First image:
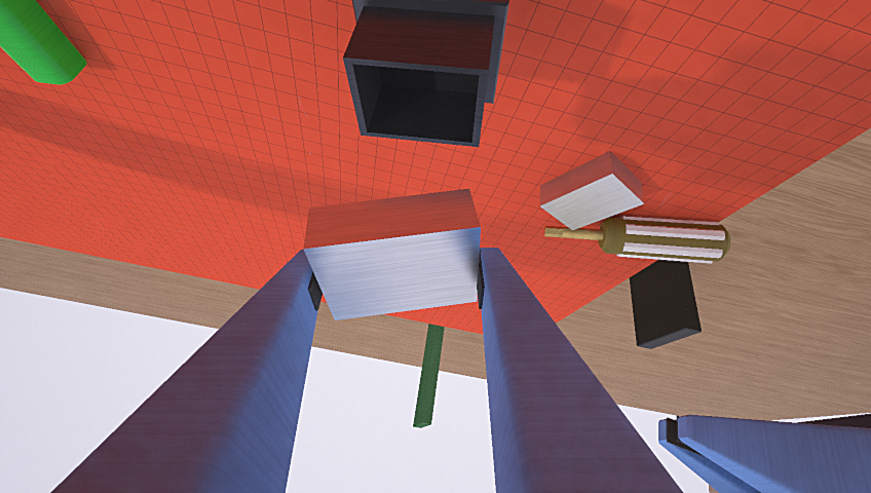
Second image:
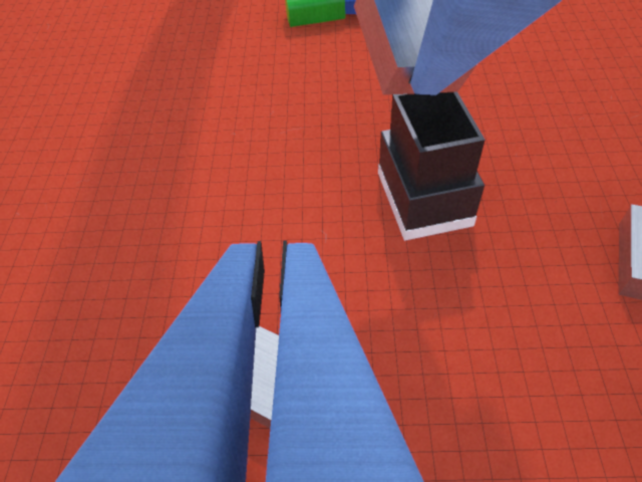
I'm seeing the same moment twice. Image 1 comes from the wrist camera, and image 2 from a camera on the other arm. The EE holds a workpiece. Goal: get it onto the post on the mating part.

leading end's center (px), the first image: [397, 238]
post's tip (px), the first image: [417, 106]
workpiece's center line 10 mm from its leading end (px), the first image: [399, 265]
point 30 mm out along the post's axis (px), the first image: [397, 189]
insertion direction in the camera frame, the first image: [0.14, -0.86, 0.49]
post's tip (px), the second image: [436, 115]
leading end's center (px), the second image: [405, 48]
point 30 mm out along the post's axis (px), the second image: [446, 53]
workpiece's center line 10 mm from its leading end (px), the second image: [415, 28]
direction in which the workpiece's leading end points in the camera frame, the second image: [-0.23, 0.40, 0.89]
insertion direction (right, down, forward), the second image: [0.05, 0.59, 0.81]
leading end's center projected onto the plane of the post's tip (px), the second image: [399, 121]
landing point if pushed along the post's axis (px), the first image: [417, 146]
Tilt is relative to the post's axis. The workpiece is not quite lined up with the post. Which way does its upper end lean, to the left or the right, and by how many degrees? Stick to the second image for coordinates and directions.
To the right, 18°
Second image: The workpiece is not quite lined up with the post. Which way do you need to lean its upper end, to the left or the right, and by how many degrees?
To the left, 18°
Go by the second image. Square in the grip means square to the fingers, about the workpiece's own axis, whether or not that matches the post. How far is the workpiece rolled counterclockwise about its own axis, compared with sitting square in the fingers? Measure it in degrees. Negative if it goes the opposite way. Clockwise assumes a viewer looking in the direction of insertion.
2
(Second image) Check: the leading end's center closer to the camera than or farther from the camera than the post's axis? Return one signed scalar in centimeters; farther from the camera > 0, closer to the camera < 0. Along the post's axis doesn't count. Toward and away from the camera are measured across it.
-0.56
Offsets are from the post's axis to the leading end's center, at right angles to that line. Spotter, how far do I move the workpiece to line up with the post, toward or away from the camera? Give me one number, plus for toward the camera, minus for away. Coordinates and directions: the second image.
-5.6 mm
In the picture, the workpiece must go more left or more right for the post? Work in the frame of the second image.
More right
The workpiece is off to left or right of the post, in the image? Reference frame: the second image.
Left
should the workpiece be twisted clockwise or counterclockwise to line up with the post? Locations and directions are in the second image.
clockwise
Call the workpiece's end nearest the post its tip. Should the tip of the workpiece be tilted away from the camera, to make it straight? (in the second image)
No
